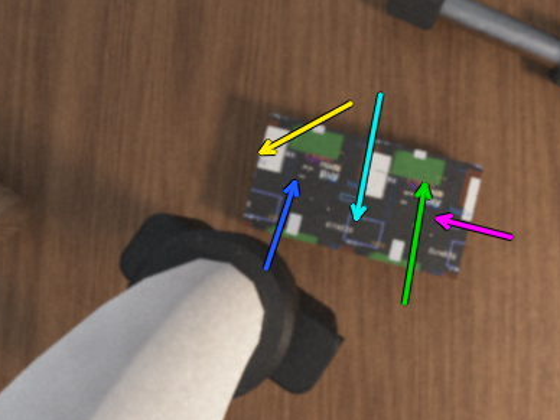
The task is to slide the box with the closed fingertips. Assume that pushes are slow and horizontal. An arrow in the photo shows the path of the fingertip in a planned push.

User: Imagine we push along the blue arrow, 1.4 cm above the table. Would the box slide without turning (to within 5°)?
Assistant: No
